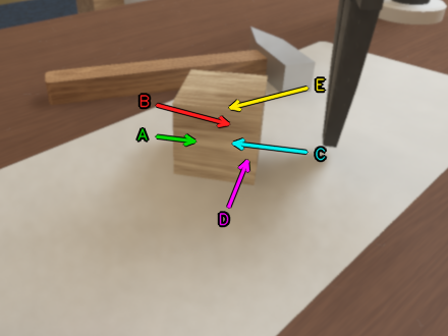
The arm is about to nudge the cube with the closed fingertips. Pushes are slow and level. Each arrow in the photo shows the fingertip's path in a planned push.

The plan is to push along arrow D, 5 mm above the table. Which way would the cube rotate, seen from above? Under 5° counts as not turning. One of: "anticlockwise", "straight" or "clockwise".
anticlockwise
